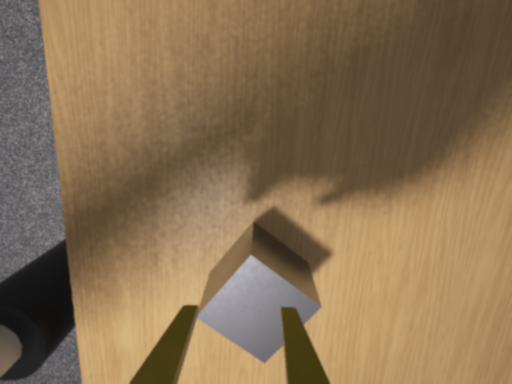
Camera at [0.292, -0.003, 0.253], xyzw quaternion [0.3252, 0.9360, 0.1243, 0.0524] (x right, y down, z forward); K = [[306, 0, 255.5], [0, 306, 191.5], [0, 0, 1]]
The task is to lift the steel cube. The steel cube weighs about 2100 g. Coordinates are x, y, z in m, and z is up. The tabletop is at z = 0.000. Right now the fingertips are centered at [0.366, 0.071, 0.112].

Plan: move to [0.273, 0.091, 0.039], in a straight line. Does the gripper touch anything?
No

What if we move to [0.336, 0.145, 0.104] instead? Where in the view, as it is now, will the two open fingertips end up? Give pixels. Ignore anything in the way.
[321, 357] and [396, 359]

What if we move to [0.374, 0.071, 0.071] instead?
[202, 275] and [267, 277]

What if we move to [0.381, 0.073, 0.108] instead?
[181, 320] and [260, 321]

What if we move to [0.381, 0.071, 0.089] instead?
[187, 297] and [259, 299]
